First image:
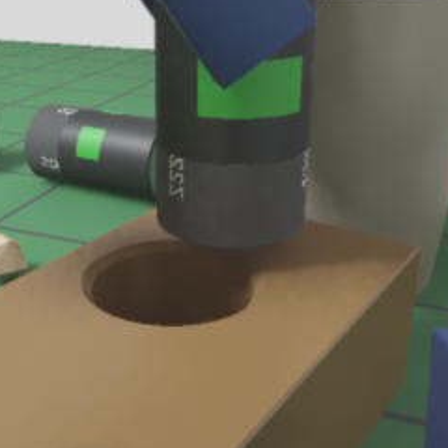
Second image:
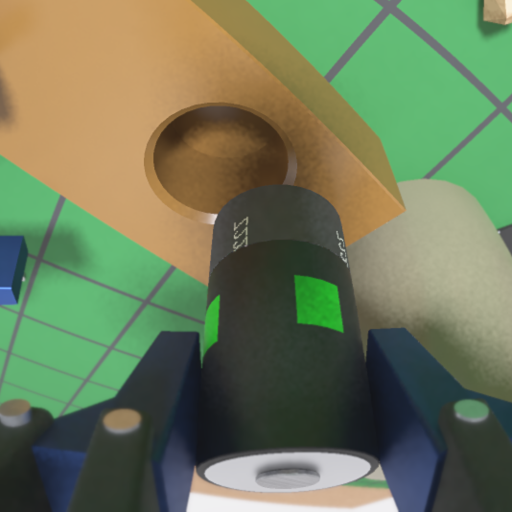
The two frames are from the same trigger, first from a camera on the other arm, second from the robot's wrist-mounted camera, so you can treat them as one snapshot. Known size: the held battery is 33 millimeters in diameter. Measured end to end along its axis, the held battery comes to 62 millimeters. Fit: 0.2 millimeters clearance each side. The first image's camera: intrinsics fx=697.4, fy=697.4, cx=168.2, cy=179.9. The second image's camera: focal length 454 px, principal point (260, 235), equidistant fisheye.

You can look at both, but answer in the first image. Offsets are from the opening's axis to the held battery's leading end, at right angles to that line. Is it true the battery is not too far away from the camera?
No

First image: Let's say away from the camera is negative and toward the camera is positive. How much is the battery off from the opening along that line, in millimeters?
-17 mm

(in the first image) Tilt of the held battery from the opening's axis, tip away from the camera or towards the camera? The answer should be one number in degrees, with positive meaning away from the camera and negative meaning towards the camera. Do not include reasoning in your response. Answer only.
0

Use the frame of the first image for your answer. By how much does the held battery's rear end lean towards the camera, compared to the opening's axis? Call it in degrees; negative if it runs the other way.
0
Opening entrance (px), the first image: (172, 277)
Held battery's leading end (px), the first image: (230, 217)
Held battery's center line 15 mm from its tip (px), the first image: (231, 154)
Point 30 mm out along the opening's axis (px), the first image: (171, 137)
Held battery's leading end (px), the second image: (277, 233)
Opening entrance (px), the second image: (219, 169)
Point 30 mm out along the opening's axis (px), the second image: (211, 263)
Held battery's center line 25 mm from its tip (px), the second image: (281, 314)
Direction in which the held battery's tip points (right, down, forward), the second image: [-0.01, -0.71, 0.70]
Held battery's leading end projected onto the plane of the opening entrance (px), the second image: (276, 217)
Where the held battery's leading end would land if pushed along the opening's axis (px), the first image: (229, 242)

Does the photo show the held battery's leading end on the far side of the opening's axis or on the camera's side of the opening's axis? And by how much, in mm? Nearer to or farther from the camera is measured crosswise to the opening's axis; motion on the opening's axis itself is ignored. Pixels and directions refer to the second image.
15 mm to the far side

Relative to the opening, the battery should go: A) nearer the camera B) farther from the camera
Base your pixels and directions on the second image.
A
